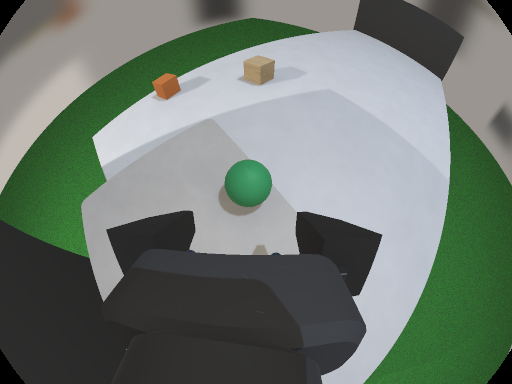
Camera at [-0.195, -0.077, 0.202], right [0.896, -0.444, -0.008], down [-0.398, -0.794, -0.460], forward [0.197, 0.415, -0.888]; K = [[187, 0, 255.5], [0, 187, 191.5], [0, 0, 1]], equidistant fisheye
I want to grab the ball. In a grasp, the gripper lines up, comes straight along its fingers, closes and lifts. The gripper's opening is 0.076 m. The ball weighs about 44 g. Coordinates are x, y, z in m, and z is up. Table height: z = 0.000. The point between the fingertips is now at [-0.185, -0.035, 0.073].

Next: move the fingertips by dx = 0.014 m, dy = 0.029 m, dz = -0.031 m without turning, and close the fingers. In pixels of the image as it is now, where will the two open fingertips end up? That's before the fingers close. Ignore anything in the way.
[207, 199] and [286, 199]

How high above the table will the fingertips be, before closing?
0.043 m

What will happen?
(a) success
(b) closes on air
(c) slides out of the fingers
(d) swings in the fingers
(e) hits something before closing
b
